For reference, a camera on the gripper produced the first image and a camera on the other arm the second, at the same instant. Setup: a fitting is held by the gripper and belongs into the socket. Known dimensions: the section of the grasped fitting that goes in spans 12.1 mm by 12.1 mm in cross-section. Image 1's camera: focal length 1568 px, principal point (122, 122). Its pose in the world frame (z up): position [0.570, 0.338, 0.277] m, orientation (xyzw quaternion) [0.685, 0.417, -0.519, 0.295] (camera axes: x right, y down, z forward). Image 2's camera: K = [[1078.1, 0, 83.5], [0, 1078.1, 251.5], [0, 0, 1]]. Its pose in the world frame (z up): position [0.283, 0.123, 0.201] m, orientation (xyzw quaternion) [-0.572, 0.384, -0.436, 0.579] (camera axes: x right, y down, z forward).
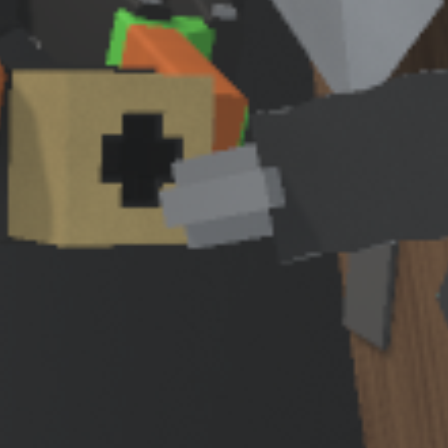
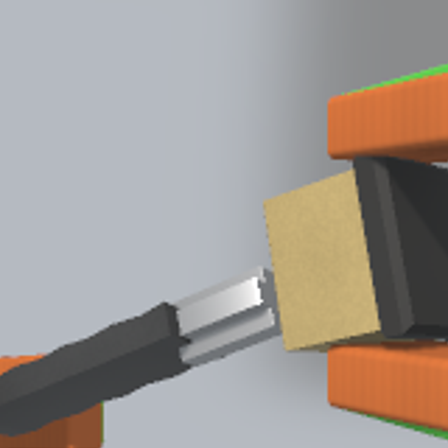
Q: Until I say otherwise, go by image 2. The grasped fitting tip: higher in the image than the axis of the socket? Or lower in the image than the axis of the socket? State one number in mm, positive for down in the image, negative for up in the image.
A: 1.0
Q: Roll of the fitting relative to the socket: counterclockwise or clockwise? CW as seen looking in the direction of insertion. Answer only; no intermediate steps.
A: Counterclockwise
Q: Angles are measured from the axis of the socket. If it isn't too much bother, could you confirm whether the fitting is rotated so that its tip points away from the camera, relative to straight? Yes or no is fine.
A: Yes
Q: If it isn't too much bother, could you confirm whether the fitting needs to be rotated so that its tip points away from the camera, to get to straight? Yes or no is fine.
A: No
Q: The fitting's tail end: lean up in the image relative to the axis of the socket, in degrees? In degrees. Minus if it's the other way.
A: -7
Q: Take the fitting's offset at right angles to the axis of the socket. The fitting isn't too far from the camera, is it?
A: Yes, it is.
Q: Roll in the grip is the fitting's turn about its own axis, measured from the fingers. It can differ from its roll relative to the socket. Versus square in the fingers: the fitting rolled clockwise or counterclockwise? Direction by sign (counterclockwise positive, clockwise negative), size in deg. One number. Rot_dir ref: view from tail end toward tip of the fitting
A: 7
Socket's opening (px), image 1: (142, 159)
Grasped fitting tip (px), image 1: (192, 203)
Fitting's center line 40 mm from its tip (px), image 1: (417, 157)
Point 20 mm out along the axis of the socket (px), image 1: (219, 165)
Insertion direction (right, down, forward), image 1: [-0.51, -0.02, 0.86]
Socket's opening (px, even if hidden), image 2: (318, 280)
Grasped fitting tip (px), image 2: (274, 298)
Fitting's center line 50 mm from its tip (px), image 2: (67, 382)
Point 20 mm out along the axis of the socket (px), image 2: (230, 304)
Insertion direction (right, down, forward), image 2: [0.66, -0.24, -0.72]
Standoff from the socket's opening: 14.0 mm
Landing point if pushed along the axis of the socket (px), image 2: (337, 281)
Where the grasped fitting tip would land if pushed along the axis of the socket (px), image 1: (140, 197)
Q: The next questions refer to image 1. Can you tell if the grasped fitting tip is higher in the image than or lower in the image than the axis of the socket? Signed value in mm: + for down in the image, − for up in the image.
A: 5.5
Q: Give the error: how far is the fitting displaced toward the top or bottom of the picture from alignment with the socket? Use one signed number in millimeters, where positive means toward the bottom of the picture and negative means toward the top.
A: +5.5 mm
